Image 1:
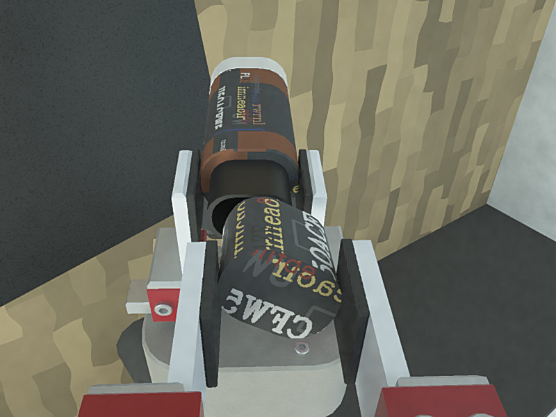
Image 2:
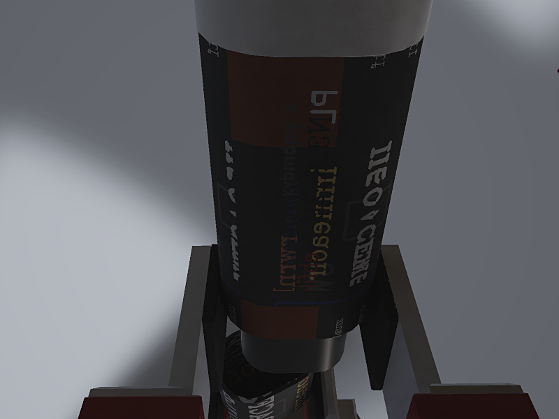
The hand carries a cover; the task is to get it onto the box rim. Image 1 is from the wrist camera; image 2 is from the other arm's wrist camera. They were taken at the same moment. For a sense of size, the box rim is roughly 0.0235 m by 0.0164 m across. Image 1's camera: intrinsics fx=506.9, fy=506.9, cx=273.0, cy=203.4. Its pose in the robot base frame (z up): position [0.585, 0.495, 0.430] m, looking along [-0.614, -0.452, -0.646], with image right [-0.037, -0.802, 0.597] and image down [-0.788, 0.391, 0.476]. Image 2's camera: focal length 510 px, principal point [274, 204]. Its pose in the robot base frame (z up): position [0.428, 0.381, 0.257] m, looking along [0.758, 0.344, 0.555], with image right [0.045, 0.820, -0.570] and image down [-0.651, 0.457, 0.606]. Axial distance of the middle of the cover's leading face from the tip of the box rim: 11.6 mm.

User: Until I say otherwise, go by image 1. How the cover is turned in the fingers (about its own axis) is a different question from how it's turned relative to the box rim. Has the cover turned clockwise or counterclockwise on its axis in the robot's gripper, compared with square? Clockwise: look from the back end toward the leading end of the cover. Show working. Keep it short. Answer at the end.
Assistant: Across its leading end, its midline runs from [228, 216] to [320, 256]
Square in the fingers, that would run from [223, 236] to [327, 236]
So it's rolled about 27° clockwise
Answer: Clockwise

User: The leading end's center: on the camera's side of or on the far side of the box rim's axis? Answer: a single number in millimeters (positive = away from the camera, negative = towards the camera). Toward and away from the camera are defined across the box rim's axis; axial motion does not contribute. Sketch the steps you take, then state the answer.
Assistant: Leading end at [275, 236], box rim at [250, 218]
Gap along the axis ≈ 11.6 mm
Pushed straight on, it lands at [273, 208]
Its miss has a component of 9.6 px towards the camera
Scale that way ≈ 2.88 px/mm
Offset = 9.6 / 2.88 = 3.3 mm
Answer: -3.3

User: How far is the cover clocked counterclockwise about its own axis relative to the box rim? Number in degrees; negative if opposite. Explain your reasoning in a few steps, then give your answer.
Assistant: Across its leading end, its midline runs from [228, 216] to [320, 256]
Matched to the box rim, that would run from [223, 236] to [327, 236]
So it's rolled about 27° clockwise
Answer: -27

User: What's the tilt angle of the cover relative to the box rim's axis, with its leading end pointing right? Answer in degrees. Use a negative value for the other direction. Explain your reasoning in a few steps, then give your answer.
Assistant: Leading end at [275, 236]
20 mm back along its center line: [278, 283]
If it were straight, that would be at [279, 297]
The difference has a component of 0.3 px left
At about 4.61 px/mm, that's 0.3 / 4.61 = 0.1 mm
Its back end leans asin(0.1 / 20) = 0° that way
Answer: 0

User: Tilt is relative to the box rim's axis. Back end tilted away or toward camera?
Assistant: toward

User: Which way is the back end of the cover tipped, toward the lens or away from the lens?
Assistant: Toward the lens

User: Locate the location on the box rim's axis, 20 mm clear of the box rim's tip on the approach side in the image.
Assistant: [250, 271]

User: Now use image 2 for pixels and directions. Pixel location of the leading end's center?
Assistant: [265, 355]

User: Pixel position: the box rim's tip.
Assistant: [292, 341]

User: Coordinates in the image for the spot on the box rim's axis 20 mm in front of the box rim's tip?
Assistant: [290, 386]

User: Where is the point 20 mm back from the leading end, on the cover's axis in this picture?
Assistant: [266, 382]

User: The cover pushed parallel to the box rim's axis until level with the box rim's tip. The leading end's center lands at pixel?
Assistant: [265, 328]
